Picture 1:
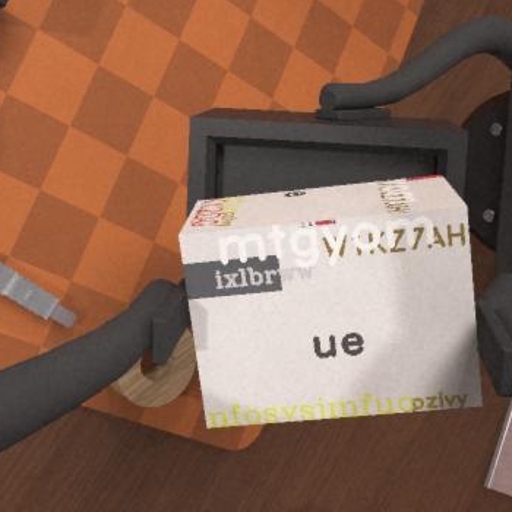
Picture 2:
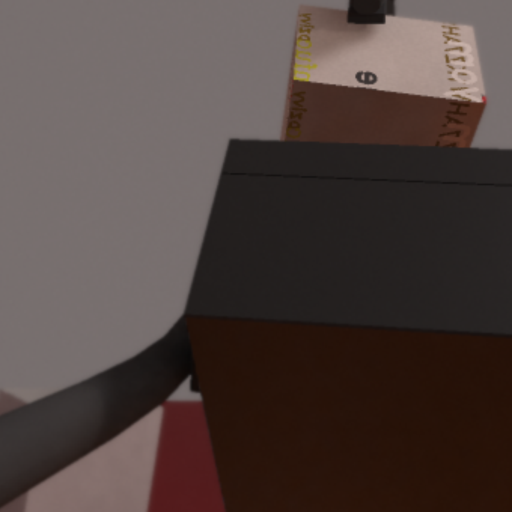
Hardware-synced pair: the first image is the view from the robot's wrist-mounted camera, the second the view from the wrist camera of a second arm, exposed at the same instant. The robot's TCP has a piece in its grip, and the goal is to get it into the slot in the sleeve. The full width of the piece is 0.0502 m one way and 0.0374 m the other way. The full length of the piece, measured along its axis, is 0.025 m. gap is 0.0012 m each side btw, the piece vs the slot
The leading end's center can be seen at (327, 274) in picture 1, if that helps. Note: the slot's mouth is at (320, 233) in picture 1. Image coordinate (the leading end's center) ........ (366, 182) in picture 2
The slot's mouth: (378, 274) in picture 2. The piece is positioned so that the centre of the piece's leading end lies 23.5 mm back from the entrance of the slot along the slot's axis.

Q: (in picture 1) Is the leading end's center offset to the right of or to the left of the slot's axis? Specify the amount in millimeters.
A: right, 2.4 mm

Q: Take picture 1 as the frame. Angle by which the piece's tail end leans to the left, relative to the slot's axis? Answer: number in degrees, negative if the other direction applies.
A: -3

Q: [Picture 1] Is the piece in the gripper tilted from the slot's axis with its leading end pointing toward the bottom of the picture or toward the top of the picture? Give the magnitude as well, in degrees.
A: up, 4 deg

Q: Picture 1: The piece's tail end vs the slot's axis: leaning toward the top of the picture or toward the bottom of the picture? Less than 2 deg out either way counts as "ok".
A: down

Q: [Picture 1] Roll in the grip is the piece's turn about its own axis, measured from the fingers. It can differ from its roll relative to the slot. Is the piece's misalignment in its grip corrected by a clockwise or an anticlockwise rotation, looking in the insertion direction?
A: Clockwise

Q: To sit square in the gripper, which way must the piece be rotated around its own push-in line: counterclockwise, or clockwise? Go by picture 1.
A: It must be rotated clockwise, by 9 degrees.

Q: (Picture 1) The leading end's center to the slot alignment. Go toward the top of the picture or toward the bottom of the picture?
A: up

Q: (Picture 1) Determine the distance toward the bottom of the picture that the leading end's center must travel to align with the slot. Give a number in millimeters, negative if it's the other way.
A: -3.4

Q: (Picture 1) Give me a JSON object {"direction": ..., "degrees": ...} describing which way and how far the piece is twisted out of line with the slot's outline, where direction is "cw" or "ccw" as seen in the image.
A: {"direction": "ccw", "degrees": 9}

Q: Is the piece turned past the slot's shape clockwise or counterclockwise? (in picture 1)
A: counterclockwise

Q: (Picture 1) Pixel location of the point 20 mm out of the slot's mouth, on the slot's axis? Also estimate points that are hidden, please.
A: (317, 253)

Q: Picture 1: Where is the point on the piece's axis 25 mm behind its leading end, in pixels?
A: (331, 320)

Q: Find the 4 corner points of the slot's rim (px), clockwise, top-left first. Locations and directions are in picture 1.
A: (214, 144), (438, 157), (426, 322), (208, 304)

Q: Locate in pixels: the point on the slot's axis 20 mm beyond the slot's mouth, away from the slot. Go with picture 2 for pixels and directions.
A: (381, 203)

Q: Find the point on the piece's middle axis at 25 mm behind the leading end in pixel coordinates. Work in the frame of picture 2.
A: (365, 106)

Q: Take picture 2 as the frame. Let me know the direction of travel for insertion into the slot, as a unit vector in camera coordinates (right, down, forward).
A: [-0.11, 0.68, -0.72]

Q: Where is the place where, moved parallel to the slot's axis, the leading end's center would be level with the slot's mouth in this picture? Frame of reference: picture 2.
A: (361, 264)

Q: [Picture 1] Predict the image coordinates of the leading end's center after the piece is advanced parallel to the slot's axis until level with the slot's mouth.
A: (329, 247)

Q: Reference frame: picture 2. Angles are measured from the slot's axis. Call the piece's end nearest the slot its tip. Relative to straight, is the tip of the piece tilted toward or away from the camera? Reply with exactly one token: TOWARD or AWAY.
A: AWAY
